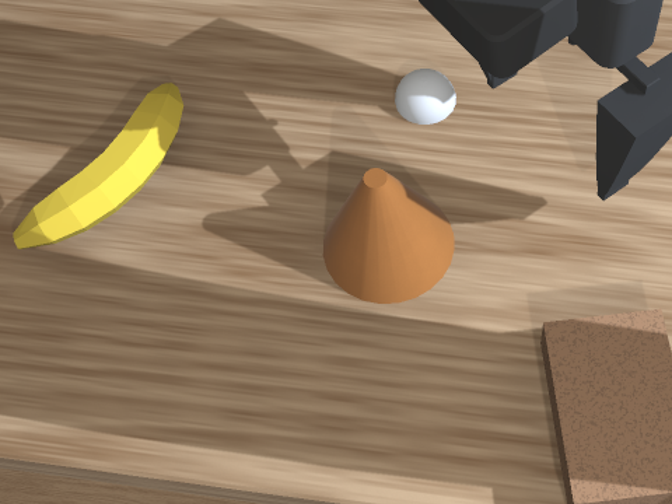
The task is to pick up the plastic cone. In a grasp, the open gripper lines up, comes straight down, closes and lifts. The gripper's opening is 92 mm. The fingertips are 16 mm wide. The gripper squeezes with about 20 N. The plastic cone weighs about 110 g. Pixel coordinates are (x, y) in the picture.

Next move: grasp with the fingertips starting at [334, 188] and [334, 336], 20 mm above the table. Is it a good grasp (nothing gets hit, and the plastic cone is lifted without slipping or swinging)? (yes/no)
no
